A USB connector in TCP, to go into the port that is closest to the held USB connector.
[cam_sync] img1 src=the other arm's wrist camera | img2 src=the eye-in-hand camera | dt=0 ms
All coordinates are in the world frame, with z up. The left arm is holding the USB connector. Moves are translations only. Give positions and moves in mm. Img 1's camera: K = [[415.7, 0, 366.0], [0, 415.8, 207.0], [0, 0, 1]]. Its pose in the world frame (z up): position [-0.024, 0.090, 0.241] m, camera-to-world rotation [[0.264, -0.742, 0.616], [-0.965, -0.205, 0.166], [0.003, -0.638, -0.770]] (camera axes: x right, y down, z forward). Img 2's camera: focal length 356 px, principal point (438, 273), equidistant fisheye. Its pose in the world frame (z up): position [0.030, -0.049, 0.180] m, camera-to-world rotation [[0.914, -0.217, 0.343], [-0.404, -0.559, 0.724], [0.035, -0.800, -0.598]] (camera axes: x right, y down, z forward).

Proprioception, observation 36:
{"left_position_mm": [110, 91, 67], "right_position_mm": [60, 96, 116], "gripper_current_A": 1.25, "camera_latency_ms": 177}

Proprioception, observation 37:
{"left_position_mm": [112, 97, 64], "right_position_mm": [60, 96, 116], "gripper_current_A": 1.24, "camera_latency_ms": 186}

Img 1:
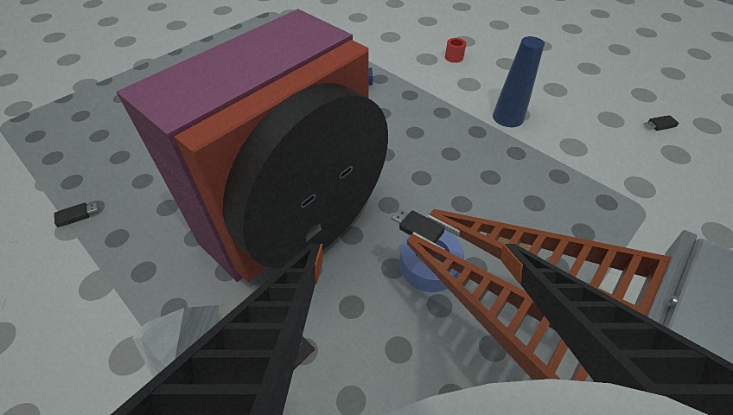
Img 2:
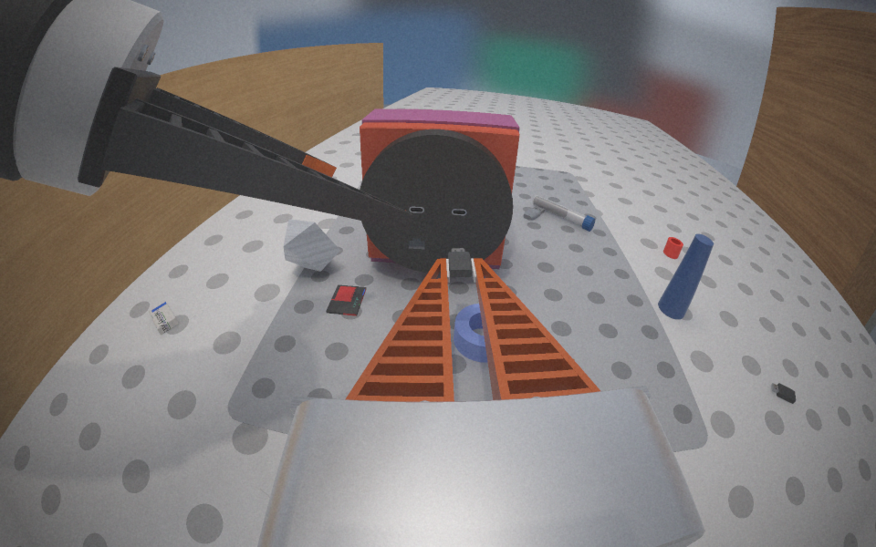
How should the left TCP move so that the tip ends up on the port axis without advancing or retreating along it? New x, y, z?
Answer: [112, 97, 71]
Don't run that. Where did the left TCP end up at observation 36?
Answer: [110, 91, 67]
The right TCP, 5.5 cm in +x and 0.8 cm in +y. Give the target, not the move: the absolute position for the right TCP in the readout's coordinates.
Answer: [115, 104, 116]
